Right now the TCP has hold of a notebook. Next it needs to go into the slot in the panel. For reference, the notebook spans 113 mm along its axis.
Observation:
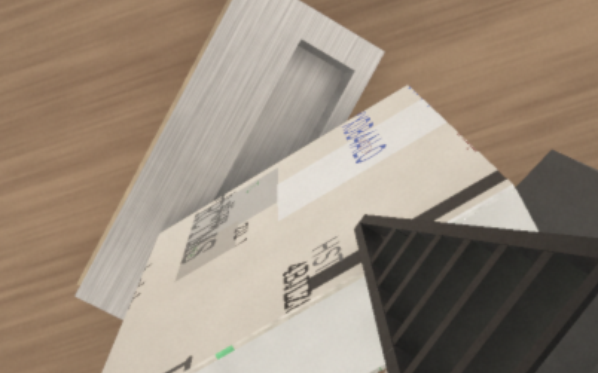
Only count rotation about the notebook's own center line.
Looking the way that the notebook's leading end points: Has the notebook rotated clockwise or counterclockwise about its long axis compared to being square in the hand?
Clockwise
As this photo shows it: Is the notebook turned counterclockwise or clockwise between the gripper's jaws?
Clockwise
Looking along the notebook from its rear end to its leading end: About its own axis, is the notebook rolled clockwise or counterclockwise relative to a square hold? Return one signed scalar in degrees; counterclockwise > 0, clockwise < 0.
-26.1
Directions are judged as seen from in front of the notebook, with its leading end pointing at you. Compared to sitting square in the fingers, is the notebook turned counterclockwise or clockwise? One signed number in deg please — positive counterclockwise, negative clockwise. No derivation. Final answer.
26.1
